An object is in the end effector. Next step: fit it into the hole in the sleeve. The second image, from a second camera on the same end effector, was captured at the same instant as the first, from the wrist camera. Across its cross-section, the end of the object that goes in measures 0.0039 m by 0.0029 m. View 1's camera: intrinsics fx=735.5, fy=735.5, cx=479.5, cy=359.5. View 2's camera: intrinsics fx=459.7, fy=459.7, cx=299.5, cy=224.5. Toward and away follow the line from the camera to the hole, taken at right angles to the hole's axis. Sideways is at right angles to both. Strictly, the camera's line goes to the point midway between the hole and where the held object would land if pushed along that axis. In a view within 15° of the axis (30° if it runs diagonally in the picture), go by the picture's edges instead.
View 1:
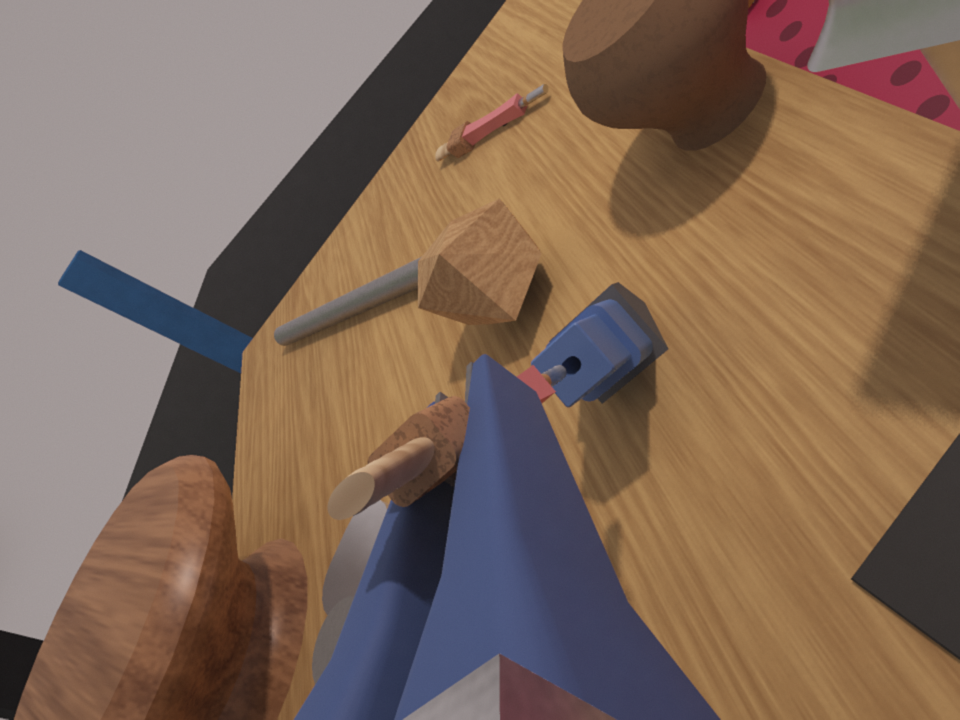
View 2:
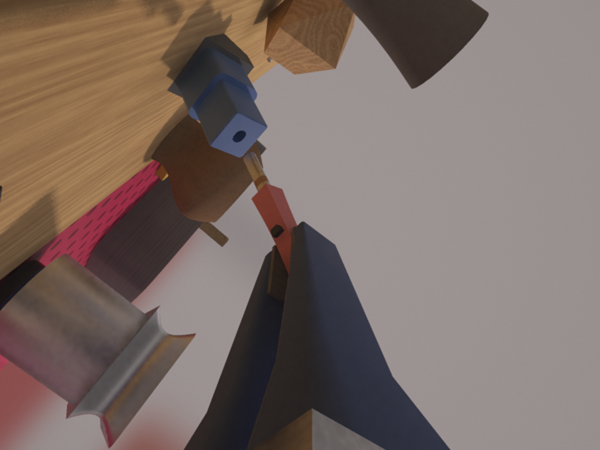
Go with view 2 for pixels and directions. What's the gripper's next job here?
It's lined up and straight, so guide it straight in.
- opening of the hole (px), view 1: [571, 366]
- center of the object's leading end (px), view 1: [557, 373]
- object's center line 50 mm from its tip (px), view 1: [436, 445]
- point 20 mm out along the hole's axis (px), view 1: [537, 385]
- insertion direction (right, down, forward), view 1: [0.41, -0.17, 0.90]
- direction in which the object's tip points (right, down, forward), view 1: [0.41, -0.17, 0.90]
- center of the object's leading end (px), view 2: [249, 157]
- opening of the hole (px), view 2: [239, 136]
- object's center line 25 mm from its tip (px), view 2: [282, 226]
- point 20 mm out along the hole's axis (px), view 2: [263, 186]
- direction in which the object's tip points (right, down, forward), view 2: [-0.38, -0.76, 0.53]
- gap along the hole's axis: 8.6 mm
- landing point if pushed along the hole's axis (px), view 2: [239, 136]
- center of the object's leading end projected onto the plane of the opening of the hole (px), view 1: [571, 366]
